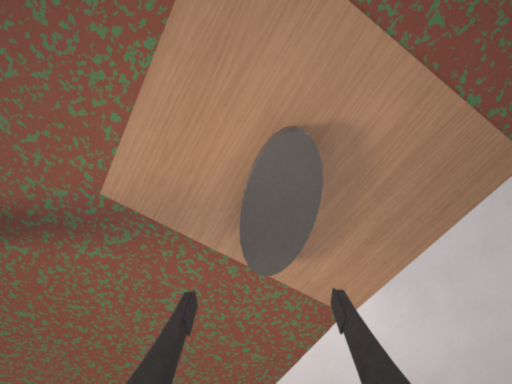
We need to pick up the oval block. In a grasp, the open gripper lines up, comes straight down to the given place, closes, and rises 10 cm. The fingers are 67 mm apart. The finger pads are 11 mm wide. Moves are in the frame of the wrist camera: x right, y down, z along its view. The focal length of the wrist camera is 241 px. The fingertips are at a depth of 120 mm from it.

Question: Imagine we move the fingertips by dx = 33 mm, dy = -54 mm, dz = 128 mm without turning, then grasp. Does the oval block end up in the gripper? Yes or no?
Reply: No

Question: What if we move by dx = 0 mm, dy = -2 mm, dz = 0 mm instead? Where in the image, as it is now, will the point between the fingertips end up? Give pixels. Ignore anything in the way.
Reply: (263, 292)

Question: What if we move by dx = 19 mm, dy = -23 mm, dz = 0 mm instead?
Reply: (302, 250)
